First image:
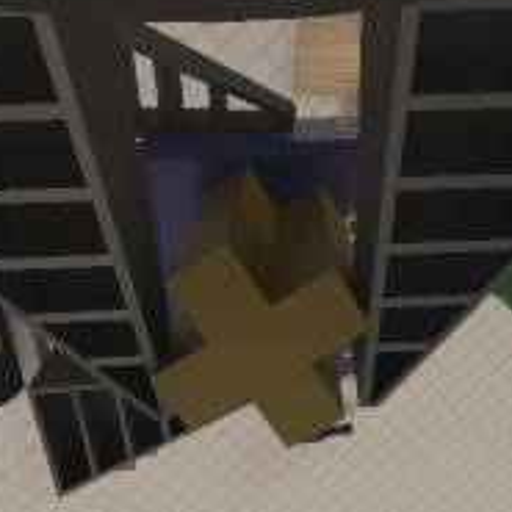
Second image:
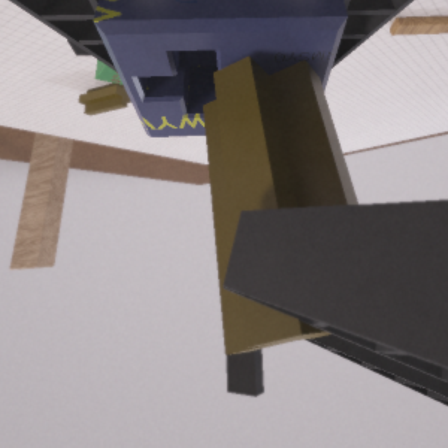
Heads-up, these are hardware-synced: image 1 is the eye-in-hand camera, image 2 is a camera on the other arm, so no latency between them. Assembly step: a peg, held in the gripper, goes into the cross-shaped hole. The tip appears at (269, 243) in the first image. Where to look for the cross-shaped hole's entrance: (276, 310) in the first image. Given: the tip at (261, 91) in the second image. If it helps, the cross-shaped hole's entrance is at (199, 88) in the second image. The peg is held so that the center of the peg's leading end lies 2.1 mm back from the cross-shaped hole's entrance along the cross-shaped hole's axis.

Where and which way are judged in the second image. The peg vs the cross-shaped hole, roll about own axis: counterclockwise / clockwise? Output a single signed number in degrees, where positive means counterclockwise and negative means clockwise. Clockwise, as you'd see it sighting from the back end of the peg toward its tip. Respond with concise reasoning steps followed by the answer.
Across its tip, its midline runs from (213, 112) to (312, 69)
Matched to the cross-shaped hole, that would run from (203, 98) to (316, 85)
So it's rolled about 30° counterclockwise
So: 30
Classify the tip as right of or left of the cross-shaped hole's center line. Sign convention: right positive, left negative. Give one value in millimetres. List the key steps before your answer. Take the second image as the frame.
Tip at (261, 91), cross-shaped hole at (199, 88)
Gap along the axis ≈ 2.1 mm
Pushed straight in, it lands at (260, 85)
Its miss has a component of 61.0 px right
Scale that way ≈ 3.64 px/mm
Offset = 61.0 / 3.64 = 16.8 mm
So: 16.8
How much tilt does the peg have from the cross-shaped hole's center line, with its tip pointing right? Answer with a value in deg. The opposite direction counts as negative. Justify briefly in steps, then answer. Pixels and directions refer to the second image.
Tip at (261, 91)
50 mm back along its center line: (301, 297)
If it were straight, that would be at (275, 301)
The difference has a component of 25.6 px right
At about 4.95 px/mm, that's 25.6 / 4.95 = 5.2 mm
Its back end leans asin(5.2 / 50) = 6° that way, so its tip points left
So: -6
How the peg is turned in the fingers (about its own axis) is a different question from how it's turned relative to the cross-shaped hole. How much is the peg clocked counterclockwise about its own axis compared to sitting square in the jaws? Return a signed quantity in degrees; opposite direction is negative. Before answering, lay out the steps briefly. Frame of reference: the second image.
Across its tip, its midline runs from (213, 112) to (312, 69)
Square in the fingers, that would run from (203, 98) to (316, 84)
So it's rolled about 30° counterclockwise
So: 30
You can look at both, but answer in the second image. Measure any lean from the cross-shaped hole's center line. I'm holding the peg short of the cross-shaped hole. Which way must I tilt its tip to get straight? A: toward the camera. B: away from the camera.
A
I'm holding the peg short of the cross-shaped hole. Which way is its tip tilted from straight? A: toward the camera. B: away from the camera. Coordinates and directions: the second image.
B
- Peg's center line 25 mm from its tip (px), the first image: (265, 282)
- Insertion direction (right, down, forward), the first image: [-0.09, -0.57, 0.82]
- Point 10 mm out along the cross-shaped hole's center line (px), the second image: (198, 120)
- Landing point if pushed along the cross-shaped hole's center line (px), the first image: (269, 240)
